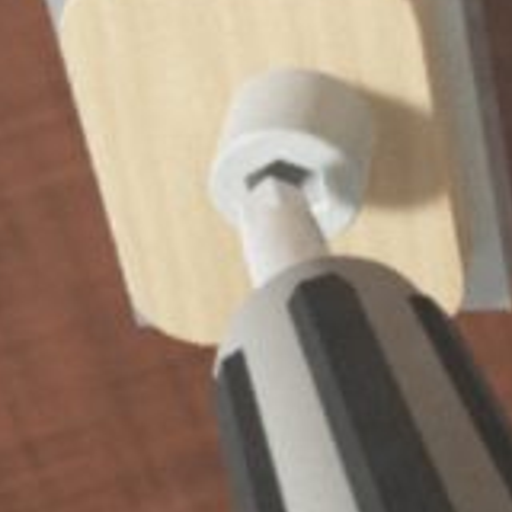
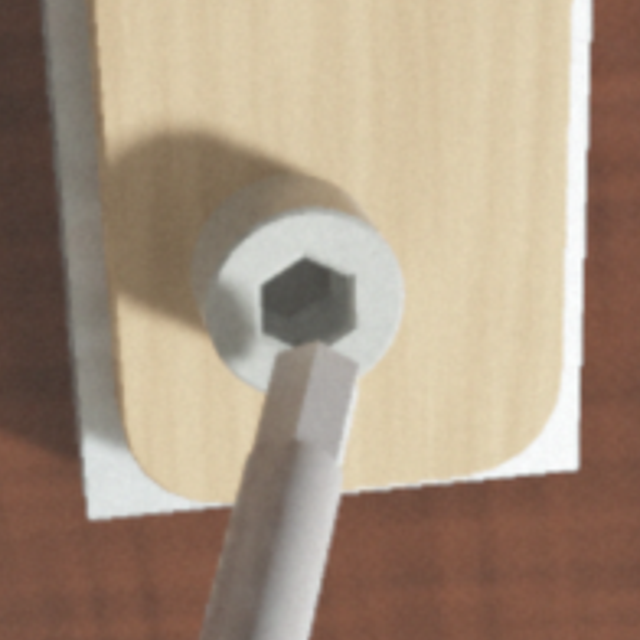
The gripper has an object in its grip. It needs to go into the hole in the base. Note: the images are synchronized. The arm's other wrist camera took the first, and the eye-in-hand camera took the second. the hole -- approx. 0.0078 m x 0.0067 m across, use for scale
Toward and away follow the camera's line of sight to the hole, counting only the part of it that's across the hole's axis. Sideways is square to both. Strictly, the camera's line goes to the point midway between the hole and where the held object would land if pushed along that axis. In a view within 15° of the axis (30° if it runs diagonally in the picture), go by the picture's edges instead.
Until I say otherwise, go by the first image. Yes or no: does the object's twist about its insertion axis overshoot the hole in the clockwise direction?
Yes

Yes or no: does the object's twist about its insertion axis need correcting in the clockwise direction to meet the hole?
No

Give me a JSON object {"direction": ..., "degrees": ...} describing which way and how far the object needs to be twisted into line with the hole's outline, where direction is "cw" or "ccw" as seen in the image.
{"direction": "ccw", "degrees": 4}

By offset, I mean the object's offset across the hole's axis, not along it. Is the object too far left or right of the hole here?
left

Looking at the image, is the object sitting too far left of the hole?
Yes

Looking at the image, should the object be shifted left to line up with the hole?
No

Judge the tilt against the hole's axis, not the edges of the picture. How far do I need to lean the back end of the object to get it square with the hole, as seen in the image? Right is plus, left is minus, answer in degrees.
-10°

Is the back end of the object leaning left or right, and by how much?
Right, 10°

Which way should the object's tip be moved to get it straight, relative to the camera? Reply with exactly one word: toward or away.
toward

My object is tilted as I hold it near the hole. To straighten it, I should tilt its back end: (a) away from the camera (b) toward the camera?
a

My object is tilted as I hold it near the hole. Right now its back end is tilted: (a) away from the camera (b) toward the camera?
b

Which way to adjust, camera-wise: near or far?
Far.

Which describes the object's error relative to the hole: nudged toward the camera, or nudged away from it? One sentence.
It's nudged toward the camera.

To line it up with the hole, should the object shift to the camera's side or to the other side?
the other side
